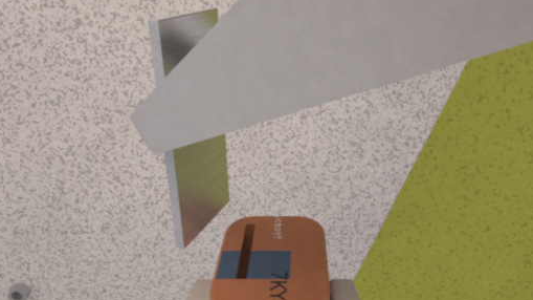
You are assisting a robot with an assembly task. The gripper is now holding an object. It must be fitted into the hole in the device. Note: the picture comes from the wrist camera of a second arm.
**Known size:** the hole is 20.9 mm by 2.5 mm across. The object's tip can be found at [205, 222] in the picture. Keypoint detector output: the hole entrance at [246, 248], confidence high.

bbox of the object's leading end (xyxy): [175, 200, 229, 250]
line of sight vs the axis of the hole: 52°
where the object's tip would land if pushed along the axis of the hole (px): [207, 249]
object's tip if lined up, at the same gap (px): [244, 222]
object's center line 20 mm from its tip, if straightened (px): [197, 147]
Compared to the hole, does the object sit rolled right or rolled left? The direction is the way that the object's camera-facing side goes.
left
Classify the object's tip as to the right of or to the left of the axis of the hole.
left
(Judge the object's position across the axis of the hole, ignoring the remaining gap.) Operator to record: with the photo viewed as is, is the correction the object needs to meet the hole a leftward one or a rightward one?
Rightward
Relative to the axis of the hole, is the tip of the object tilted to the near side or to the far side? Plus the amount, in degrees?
0°
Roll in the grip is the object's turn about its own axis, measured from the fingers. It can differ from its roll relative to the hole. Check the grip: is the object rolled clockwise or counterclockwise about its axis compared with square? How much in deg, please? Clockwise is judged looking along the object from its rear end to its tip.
0°
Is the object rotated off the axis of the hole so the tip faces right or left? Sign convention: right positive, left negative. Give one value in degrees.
0
